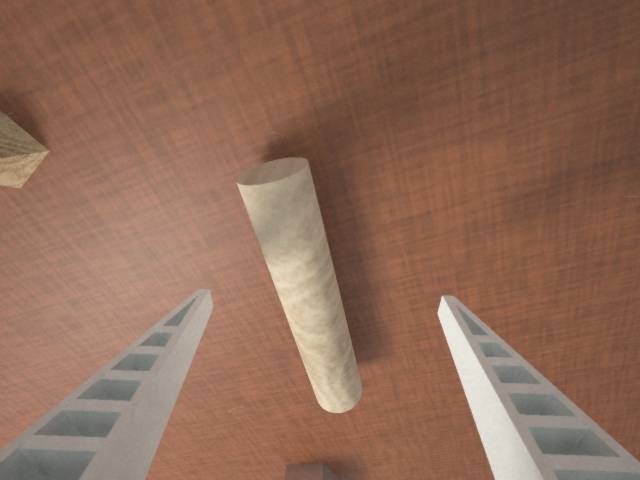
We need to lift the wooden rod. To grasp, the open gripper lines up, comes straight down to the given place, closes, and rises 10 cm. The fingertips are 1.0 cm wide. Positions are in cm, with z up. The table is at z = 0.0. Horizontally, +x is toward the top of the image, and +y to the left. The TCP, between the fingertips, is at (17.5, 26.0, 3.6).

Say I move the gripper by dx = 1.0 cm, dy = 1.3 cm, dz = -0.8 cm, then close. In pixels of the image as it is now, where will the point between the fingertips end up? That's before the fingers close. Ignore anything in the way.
(294, 269)

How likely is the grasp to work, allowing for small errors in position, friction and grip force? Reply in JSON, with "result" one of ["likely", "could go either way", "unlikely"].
{"result": "unlikely"}

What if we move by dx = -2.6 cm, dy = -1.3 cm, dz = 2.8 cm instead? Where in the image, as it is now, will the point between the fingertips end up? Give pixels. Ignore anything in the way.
(357, 402)

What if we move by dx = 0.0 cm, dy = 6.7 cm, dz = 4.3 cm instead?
(105, 390)

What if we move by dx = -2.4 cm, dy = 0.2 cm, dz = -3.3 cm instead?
(322, 294)
